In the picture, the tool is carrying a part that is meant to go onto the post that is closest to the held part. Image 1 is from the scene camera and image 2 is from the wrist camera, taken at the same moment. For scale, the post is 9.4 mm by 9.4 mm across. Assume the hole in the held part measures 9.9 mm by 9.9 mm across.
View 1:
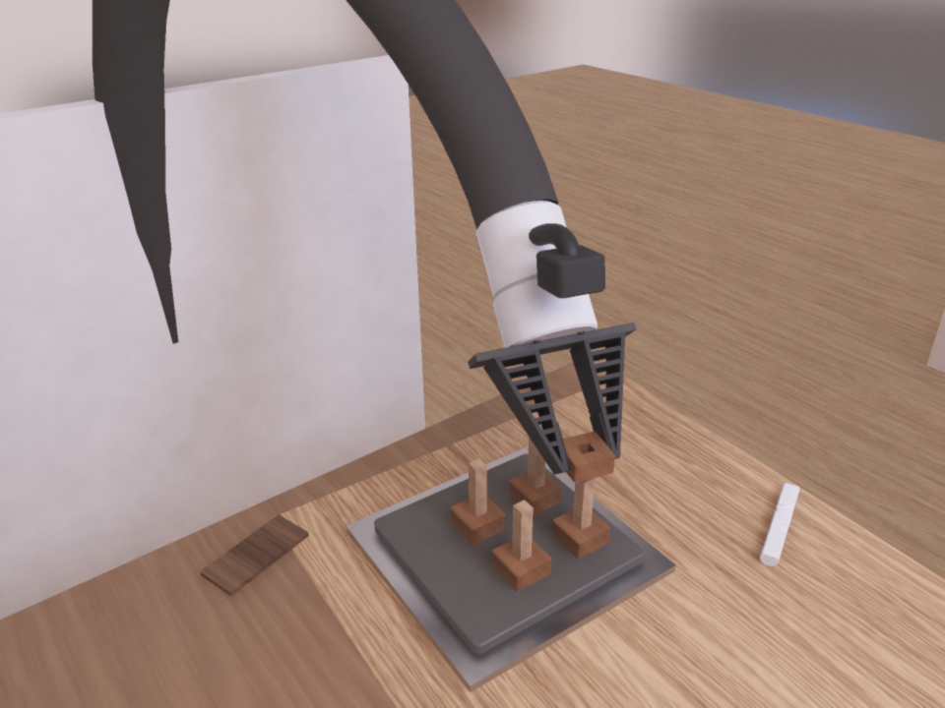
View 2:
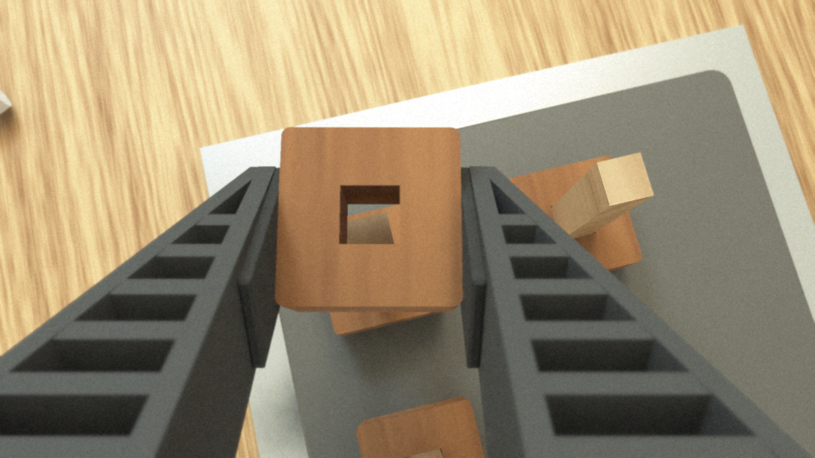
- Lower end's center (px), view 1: [584, 464]
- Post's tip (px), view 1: [585, 476]
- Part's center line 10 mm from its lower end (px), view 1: [585, 453]
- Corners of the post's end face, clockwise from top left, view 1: [575, 475], [585, 470], [594, 477], [584, 482]
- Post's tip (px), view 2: [369, 239]
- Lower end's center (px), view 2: [374, 230]
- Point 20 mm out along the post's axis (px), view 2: [362, 220]
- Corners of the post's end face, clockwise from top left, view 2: [341, 222], [386, 212], [397, 256], [351, 267]
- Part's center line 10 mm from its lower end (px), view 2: [371, 219]
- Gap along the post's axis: 10.9 mm
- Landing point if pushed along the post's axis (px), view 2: [376, 239]
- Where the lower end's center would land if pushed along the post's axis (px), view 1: [583, 477]
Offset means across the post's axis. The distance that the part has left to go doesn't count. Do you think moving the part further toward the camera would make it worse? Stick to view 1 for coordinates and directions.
Yes
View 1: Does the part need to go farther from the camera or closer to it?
Farther from the camera, by 0.7 mm.
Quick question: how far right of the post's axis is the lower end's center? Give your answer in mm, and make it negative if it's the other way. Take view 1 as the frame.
-1.3
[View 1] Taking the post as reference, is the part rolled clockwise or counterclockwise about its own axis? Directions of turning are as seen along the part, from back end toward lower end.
Clockwise
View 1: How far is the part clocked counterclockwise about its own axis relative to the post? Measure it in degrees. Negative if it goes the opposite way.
-14
